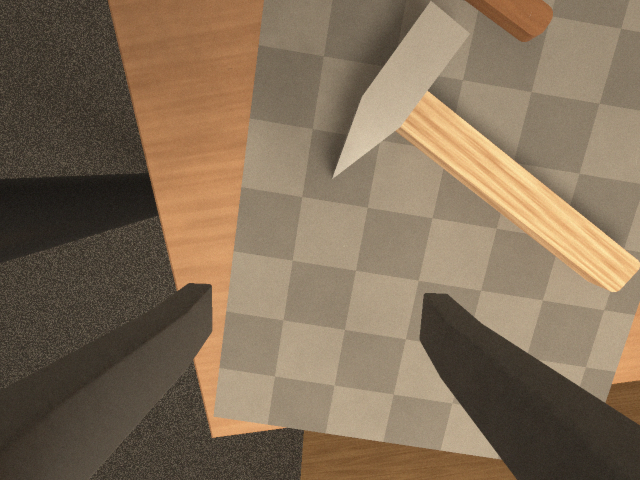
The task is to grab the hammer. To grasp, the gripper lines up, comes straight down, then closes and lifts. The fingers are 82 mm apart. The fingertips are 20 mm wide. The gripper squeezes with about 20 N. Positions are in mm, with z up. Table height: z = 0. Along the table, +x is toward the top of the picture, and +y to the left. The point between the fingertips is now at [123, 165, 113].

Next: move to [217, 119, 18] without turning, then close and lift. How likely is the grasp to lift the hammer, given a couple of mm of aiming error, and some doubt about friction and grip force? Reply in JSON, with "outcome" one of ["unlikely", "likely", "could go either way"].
{"outcome": "could go either way"}

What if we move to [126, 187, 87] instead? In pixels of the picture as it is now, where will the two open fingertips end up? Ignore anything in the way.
[179, 281] and [358, 288]

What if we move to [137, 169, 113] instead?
[199, 272] and [412, 281]

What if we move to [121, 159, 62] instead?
[252, 275] and [408, 282]

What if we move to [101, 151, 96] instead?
[256, 340] and [440, 348]

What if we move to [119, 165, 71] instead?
[236, 284] and [400, 291]

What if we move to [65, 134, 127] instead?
[291, 464] and [505, 473]

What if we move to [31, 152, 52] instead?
[271, 416] and [409, 422]

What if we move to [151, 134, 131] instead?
[286, 248] and [534, 258]
